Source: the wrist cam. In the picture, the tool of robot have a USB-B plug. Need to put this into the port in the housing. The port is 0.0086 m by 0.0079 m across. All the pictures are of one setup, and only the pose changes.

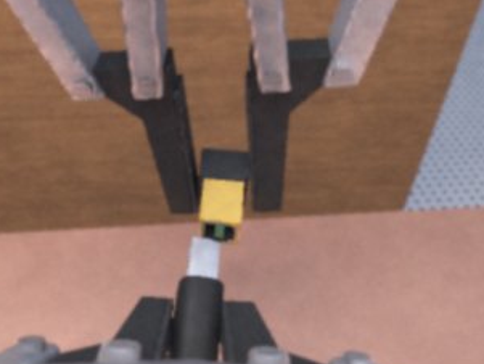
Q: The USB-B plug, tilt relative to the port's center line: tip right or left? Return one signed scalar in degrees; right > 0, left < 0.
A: 0.4
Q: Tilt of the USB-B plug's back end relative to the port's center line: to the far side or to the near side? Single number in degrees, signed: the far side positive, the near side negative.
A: 2.9
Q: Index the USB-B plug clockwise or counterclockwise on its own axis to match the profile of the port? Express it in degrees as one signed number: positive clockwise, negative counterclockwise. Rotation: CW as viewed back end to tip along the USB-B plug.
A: -7.0

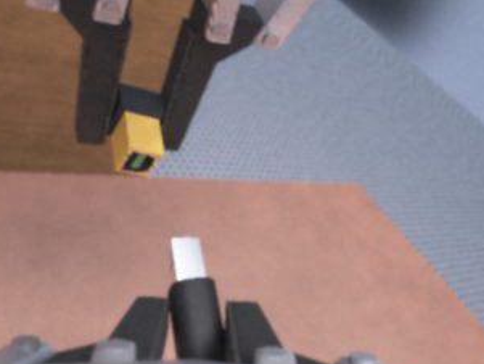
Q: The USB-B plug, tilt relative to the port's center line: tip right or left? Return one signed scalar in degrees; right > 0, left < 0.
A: -0.2
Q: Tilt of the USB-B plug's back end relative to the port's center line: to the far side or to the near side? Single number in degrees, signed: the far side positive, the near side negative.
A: 4.6
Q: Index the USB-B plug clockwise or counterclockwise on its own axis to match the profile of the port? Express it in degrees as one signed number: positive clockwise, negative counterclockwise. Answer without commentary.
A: 18.8

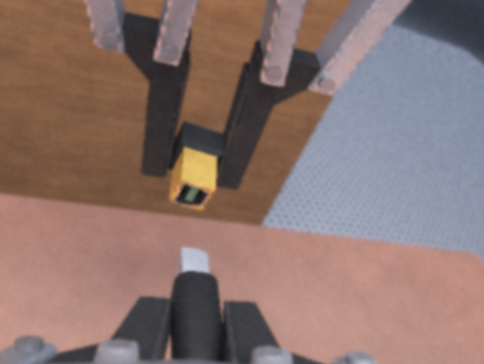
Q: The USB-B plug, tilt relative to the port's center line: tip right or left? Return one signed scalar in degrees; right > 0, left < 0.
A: -4.3
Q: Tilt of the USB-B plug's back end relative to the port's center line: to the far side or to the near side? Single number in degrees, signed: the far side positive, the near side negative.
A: -16.7
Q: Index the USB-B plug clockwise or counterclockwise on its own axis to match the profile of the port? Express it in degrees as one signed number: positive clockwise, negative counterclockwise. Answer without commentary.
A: 10.0

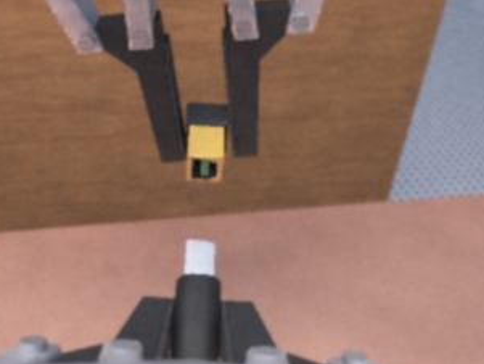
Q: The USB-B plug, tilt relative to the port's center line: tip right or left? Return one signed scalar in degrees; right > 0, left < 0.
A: 0.0
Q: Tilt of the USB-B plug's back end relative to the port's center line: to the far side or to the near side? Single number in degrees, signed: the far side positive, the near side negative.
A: 0.0
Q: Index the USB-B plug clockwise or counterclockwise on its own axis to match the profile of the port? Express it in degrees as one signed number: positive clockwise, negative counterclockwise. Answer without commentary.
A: 0.0

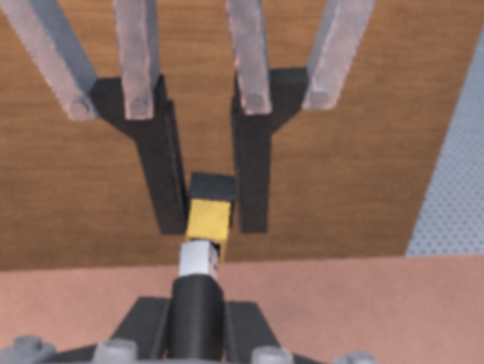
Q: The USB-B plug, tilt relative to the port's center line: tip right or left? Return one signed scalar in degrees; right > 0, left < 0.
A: -3.6
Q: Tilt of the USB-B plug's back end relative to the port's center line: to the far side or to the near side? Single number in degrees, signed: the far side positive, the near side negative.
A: 2.2
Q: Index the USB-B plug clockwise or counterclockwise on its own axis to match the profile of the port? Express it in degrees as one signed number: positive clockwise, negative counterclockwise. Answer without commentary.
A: 25.6

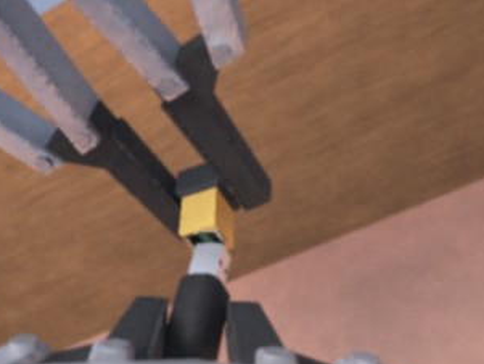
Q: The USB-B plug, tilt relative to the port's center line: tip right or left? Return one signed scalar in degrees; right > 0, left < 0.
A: 9.0
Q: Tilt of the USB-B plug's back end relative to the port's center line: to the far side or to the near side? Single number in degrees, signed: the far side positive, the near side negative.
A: -2.0
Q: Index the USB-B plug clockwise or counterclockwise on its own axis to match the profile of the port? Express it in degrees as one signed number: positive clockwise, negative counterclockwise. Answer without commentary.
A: -3.6

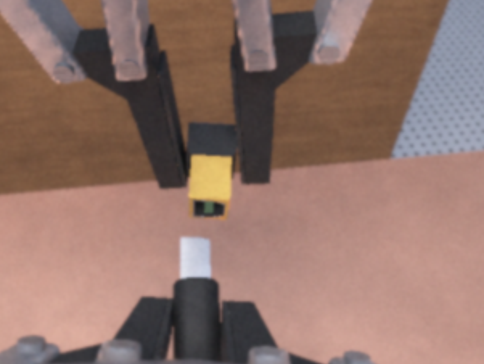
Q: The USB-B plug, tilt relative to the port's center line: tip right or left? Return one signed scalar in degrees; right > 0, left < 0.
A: -4.0
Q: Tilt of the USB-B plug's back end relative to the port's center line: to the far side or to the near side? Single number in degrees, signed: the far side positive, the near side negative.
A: 0.1
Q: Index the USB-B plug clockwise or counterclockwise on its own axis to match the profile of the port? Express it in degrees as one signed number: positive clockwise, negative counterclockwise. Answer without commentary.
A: 0.0

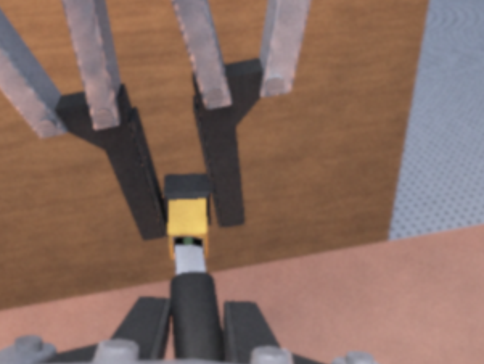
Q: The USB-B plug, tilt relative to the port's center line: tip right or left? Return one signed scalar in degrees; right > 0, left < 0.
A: -3.9
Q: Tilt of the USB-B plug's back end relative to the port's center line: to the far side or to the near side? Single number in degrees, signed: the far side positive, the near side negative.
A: -4.9
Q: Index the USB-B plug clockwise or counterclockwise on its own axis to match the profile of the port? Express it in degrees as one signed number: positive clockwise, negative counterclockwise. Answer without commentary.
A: -3.7
